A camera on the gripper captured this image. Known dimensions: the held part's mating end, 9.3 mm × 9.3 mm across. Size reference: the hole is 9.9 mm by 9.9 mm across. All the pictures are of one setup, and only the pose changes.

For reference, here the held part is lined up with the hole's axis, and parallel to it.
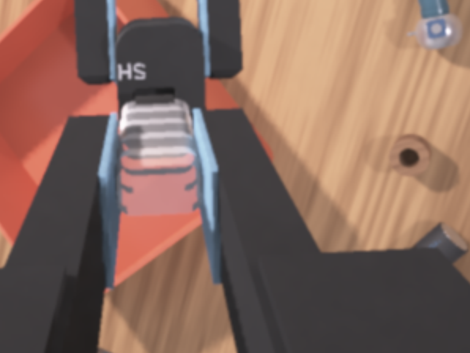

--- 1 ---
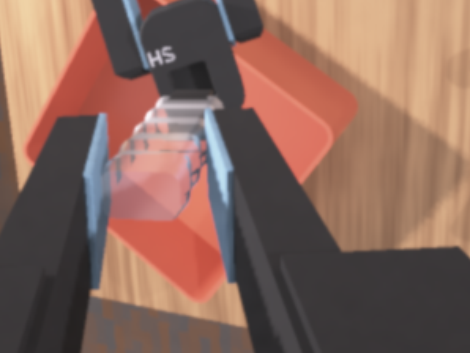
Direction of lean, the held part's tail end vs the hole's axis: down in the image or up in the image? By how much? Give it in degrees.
2 deg down
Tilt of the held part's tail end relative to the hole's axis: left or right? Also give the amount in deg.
9 deg left
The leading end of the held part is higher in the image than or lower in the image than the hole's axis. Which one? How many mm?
1.8 mm lower
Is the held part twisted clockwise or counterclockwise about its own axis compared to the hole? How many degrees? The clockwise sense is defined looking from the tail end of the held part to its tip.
17 deg clockwise
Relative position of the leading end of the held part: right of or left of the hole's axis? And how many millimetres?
0.7 mm right
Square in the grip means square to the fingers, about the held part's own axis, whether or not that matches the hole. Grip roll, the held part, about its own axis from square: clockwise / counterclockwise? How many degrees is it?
0 deg

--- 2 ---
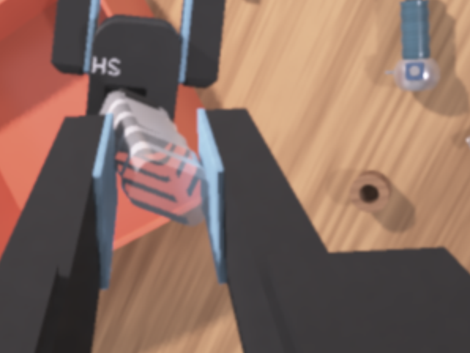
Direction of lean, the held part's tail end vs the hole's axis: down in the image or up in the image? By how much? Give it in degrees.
1 deg down
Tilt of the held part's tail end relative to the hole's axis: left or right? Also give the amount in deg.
8 deg right
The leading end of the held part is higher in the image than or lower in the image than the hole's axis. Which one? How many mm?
0.3 mm lower
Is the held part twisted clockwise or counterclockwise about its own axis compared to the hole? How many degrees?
18 deg clockwise
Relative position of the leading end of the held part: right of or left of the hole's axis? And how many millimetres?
1.5 mm right
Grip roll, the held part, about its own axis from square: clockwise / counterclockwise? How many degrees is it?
27 deg clockwise

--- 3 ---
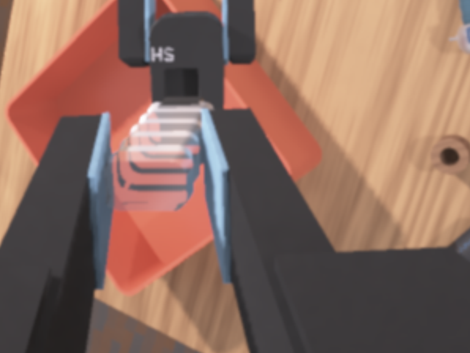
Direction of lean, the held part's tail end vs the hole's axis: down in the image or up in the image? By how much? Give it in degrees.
0 deg
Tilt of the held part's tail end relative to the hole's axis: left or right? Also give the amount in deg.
3 deg left
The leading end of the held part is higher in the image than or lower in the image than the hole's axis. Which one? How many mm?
0.8 mm higher
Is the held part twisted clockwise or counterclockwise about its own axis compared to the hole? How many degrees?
0 deg
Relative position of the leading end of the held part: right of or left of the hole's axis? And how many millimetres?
3.6 mm right
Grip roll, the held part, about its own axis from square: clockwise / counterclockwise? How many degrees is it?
0 deg

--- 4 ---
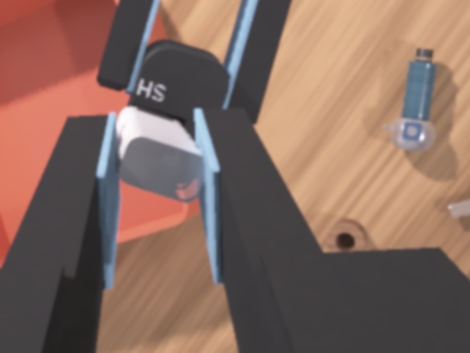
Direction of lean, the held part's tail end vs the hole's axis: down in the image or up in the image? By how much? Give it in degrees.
7 deg up
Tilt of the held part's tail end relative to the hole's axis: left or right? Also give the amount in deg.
3 deg right
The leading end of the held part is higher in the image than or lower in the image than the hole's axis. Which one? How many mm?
1.5 mm higher
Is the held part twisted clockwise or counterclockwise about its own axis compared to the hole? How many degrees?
2 deg clockwise
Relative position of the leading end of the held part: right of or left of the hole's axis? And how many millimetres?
3.3 mm left
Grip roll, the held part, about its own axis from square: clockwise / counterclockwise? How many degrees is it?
21 deg clockwise

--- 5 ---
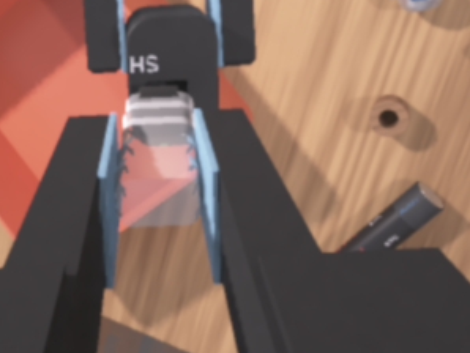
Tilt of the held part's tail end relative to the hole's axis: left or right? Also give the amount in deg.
4 deg left
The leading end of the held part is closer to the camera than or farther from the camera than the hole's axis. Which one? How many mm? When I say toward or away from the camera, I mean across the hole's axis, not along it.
0.6 mm closer
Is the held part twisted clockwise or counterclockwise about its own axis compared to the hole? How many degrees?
0 deg
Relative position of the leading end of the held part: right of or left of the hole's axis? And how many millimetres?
2.0 mm left
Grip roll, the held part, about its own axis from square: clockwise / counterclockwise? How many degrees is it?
0 deg

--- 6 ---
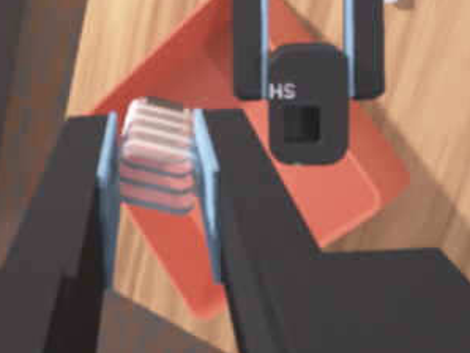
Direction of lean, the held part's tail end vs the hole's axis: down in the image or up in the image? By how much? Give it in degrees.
1 deg up
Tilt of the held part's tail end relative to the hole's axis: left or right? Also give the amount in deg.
8 deg right
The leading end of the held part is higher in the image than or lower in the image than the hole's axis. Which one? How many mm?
7.4 mm higher
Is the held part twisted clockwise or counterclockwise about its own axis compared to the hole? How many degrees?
16 deg clockwise
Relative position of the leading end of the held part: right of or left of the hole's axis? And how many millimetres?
33.7 mm left
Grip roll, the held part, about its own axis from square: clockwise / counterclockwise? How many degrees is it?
16 deg clockwise

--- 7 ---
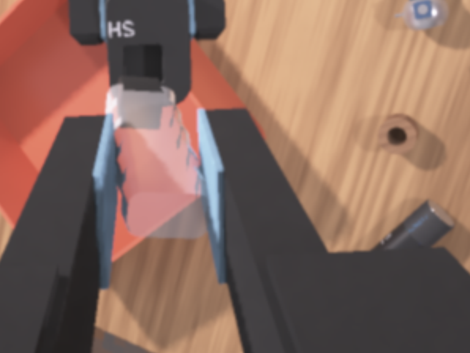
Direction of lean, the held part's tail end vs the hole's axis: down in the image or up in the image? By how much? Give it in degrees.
10 deg down
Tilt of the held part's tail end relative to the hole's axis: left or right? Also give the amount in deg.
6 deg right
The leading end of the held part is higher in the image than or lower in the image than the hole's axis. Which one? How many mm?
3.8 mm lower
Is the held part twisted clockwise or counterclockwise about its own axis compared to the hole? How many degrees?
8 deg clockwise
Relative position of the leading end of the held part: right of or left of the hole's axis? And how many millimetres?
1.3 mm left
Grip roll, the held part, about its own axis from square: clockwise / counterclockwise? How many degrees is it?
9 deg clockwise
